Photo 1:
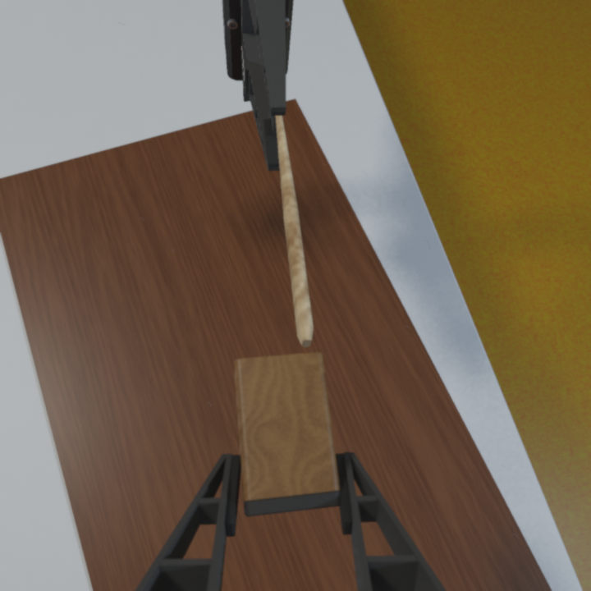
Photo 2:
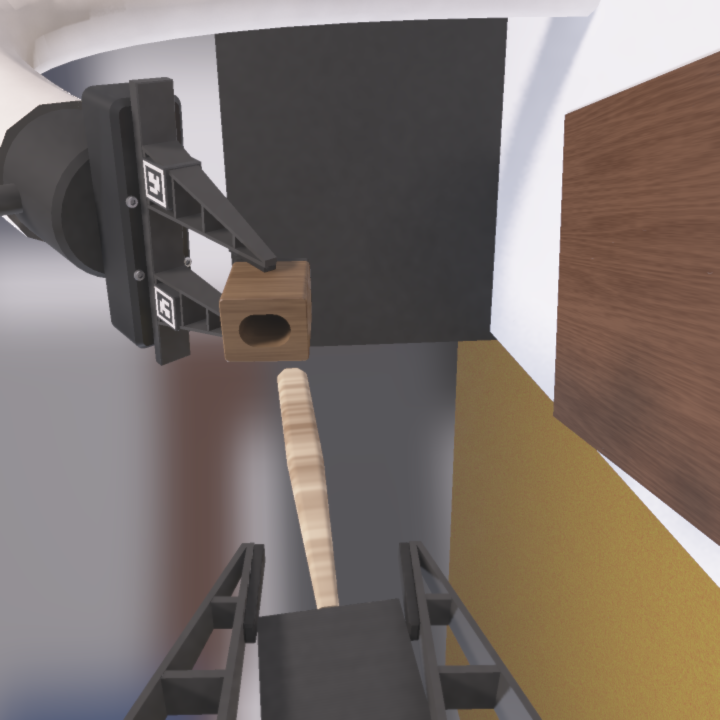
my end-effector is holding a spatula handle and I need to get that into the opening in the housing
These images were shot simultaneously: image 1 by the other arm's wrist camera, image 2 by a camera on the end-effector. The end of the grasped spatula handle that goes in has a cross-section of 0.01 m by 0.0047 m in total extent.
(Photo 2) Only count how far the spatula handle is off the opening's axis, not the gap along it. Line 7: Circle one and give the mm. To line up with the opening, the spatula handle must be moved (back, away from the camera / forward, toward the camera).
Forward, toward the camera, 9 mm
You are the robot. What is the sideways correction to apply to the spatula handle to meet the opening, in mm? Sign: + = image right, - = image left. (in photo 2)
-11 mm
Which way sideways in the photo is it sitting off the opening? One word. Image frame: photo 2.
right
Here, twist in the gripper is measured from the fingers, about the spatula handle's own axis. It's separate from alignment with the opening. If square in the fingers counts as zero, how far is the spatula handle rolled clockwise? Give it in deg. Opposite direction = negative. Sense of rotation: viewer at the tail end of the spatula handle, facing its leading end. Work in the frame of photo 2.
-1
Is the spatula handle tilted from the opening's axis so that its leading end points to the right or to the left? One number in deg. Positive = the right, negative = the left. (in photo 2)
-7
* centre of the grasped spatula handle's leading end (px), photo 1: (306, 343)
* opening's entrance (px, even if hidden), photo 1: (275, 367)
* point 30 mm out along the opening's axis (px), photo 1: (266, 273)
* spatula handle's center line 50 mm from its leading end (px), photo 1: (290, 214)
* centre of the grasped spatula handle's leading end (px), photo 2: (291, 371)
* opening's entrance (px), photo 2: (264, 330)
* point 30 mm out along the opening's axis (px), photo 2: (256, 373)
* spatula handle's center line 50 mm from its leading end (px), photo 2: (305, 460)
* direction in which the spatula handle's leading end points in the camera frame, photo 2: [-0.16, -0.48, 0.86]
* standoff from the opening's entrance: 9 mm
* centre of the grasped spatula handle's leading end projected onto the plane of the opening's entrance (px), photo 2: (292, 359)
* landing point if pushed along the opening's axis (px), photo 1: (309, 371)
